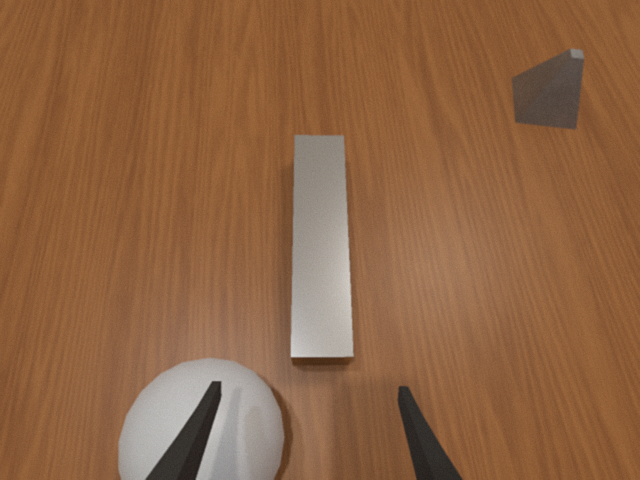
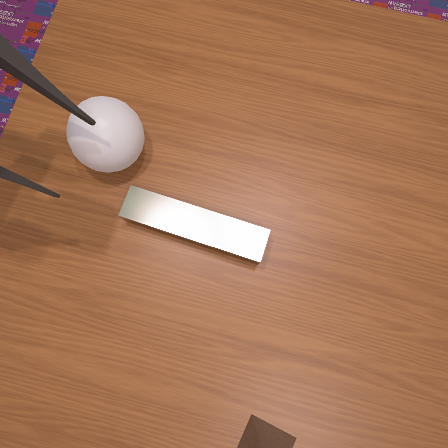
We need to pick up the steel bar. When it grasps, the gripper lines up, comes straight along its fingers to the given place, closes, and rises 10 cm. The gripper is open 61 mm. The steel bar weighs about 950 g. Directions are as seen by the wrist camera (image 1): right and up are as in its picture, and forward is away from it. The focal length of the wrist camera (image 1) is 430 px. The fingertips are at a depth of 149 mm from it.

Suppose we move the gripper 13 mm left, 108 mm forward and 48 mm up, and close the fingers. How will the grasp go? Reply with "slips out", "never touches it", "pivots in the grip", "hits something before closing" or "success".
hits something before closing

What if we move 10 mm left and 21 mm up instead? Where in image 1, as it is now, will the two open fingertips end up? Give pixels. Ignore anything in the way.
(193, 327) and (370, 332)

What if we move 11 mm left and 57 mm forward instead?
(226, 346) and (353, 350)

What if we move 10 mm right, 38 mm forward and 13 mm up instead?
(264, 328) and (405, 332)

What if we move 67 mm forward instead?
(252, 342) and (374, 345)
